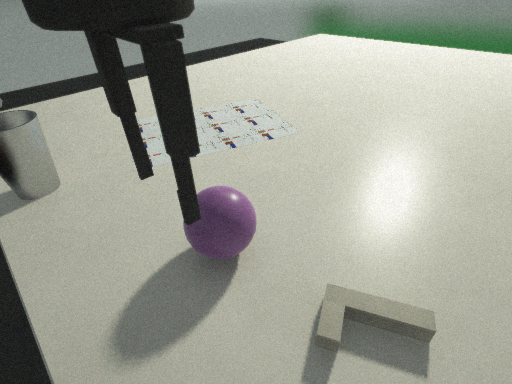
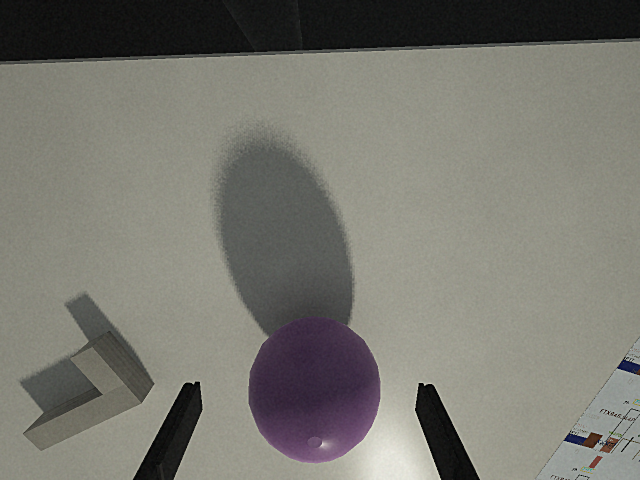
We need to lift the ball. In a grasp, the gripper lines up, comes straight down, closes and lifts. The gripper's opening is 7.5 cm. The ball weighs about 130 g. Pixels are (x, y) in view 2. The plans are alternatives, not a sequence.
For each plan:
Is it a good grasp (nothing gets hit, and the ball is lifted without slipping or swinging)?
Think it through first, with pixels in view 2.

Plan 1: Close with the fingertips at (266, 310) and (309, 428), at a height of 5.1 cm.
Way in: a finger hits the ball at (319, 459).
Answer: No

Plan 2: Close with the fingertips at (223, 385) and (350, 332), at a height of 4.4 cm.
Way in: clear.
The fingers overlap it by 2.3 cm from their tips.
They meet a corner or a slope.
That's too steep for friction to hold.
Answer: No
